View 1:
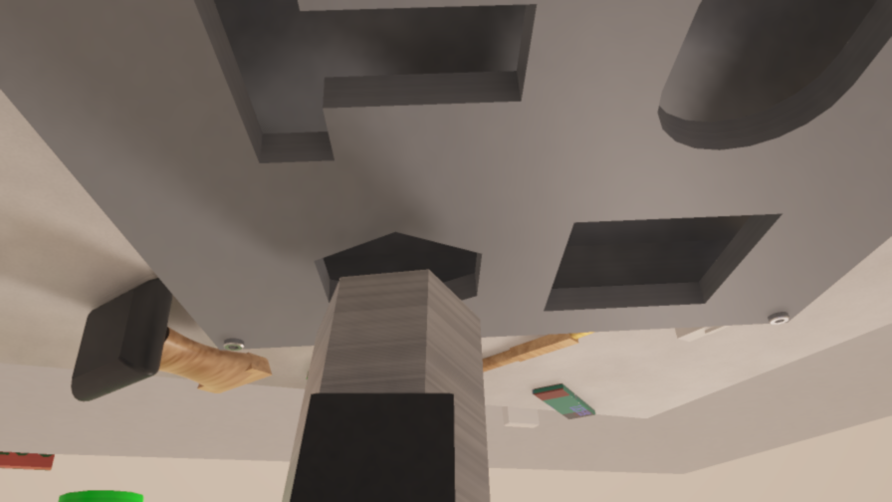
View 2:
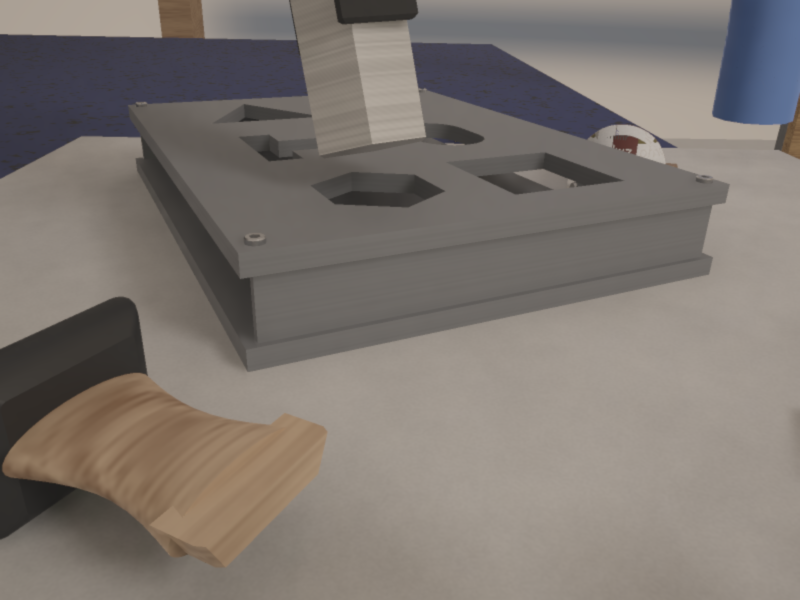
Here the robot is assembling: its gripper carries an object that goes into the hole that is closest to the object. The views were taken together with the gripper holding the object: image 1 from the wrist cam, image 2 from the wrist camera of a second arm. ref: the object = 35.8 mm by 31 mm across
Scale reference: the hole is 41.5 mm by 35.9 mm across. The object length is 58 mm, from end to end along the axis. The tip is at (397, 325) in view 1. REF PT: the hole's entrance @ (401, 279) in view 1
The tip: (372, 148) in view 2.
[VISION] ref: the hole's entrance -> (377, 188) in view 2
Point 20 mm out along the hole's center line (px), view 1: (402, 363)
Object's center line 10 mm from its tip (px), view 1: (394, 362)
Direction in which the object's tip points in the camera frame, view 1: [0.00, -0.65, 0.76]
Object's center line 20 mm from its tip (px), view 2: (360, 79)
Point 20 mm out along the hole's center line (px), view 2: (378, 121)
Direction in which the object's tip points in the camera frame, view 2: [0.17, 0.97, 0.16]
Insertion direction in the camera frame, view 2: [-0.02, 0.91, 0.42]
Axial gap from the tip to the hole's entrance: 12.0 mm
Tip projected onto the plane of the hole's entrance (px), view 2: (372, 187)
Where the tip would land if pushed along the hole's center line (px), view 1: (396, 276)
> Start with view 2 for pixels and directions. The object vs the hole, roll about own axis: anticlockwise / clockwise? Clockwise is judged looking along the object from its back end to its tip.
Clockwise
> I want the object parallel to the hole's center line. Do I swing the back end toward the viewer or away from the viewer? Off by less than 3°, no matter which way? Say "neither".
Toward
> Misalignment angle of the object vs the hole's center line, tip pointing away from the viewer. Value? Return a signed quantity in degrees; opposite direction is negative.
-16
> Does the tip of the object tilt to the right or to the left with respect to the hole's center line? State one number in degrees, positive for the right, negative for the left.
11
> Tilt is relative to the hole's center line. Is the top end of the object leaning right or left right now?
Left
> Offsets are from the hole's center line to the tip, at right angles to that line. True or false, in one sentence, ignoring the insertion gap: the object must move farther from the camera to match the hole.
False, it must not move farther from the camera.
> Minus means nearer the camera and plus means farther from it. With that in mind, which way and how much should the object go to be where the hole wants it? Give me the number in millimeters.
-1.2 mm
